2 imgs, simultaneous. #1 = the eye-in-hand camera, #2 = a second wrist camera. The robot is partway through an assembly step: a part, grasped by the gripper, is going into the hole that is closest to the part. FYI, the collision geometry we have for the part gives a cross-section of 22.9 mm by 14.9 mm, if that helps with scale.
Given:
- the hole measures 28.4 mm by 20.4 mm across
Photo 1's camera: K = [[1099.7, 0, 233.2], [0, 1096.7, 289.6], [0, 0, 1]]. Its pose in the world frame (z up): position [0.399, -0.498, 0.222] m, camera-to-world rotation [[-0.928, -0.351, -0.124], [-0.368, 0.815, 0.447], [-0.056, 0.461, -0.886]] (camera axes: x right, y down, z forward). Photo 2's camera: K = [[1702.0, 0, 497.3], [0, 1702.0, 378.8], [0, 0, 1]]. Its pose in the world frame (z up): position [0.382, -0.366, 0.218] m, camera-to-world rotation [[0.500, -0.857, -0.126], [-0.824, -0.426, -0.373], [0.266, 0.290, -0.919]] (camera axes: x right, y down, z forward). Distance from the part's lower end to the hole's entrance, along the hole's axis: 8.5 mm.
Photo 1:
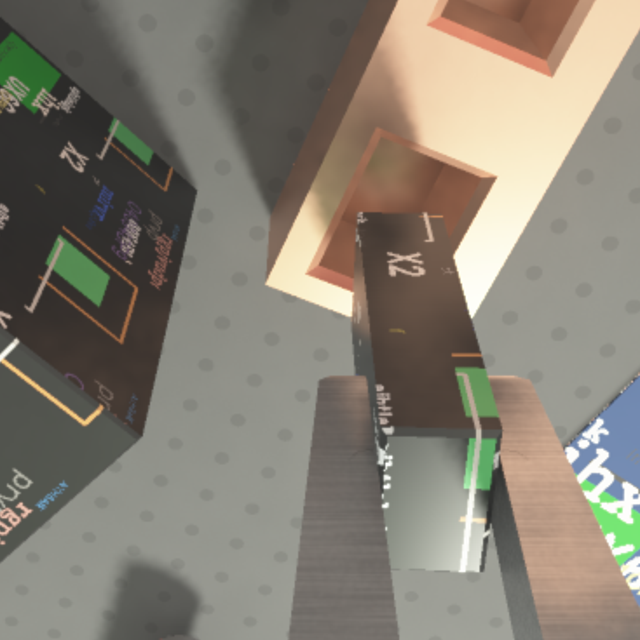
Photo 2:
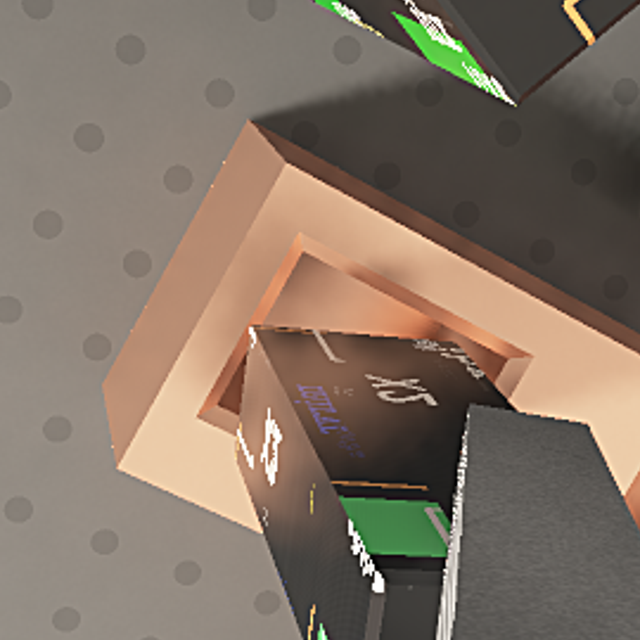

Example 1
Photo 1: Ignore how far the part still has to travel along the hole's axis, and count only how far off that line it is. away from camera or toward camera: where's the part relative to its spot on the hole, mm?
away from camera, 4.3 mm
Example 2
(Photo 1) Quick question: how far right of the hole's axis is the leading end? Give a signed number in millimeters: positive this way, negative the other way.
-2.1
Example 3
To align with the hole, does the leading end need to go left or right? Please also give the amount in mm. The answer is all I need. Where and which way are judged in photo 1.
right, 2.1 mm
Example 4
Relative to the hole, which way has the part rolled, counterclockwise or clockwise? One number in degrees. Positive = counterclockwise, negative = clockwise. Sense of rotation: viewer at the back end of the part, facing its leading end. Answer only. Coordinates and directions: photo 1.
22
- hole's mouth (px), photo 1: (399, 226)
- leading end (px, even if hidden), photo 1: (394, 268)
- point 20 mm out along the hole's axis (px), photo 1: (408, 274)
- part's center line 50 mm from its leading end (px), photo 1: (421, 424)
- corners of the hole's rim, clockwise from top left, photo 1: (381, 140), (483, 181), (415, 306), (318, 269)
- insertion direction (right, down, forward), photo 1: [0.06, -0.46, 0.89]
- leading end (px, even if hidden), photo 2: (344, 396)
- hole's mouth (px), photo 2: (368, 386)
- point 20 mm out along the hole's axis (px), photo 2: (406, 442)
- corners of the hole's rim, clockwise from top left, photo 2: (305, 254), (513, 363), (427, 509), (218, 410)
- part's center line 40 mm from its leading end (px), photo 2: (426, 530)
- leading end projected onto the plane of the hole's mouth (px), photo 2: (331, 374)
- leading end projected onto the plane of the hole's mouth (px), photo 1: (391, 248)
